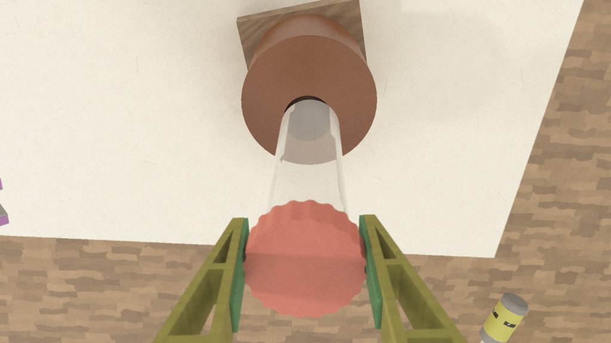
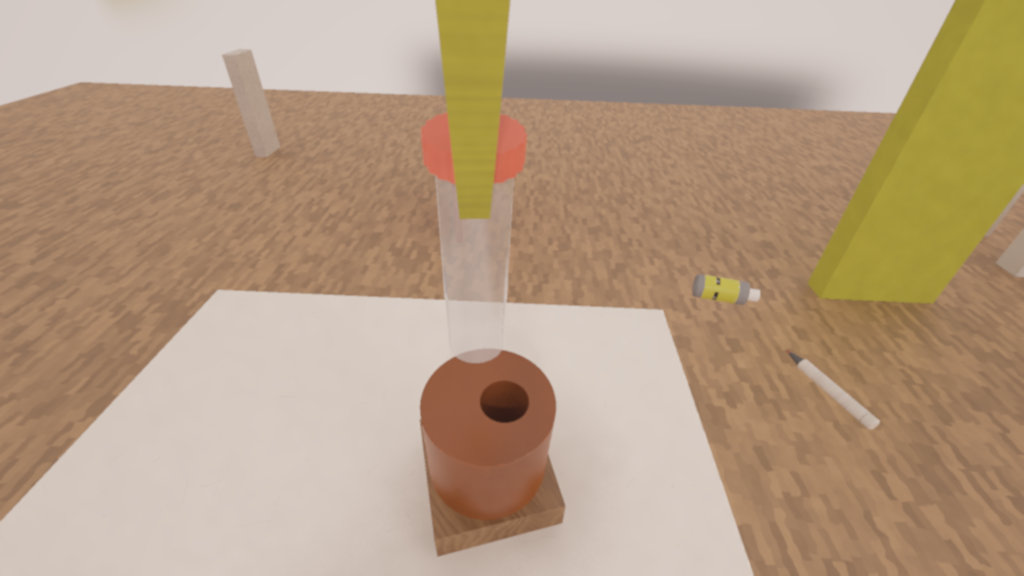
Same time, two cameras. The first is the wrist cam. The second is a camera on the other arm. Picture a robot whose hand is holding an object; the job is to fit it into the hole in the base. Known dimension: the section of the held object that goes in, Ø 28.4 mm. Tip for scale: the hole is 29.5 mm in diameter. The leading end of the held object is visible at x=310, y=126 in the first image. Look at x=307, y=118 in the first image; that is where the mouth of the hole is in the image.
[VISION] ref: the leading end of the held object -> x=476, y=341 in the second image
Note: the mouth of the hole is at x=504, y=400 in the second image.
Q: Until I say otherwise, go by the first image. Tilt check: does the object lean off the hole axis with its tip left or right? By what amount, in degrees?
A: Right, 2°
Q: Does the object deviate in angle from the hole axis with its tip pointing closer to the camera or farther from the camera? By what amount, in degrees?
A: 0°
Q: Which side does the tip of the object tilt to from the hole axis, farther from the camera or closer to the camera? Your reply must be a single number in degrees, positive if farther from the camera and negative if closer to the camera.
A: 0
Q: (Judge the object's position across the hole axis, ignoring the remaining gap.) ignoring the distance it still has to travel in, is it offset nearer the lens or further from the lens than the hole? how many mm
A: nearer the lens, 16.1 mm
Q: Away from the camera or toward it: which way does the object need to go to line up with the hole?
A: away
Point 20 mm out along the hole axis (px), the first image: x=308, y=131
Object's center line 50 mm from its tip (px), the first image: x=308, y=173
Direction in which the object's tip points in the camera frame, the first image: [0.03, -0.45, 0.89]
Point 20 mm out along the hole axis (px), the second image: x=505, y=380
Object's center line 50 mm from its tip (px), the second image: x=475, y=268
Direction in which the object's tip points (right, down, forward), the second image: [-0.06, 0.71, 0.70]
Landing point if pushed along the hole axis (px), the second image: x=477, y=401
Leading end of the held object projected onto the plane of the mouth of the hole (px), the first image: x=308, y=93
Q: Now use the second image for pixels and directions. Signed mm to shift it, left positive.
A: -16.2 mm
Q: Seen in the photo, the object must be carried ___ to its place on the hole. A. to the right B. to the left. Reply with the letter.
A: A
